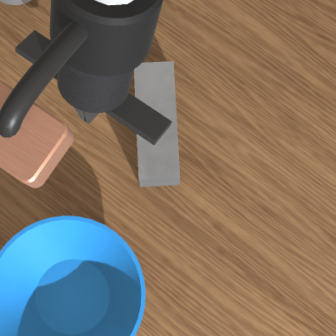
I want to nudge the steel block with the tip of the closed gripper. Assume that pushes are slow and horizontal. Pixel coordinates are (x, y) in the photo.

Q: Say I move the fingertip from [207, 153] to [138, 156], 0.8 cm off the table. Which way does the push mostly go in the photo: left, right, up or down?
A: left

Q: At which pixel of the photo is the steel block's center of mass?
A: [156, 124]

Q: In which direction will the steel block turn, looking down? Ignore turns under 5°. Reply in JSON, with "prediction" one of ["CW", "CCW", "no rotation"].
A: {"prediction": "CW"}
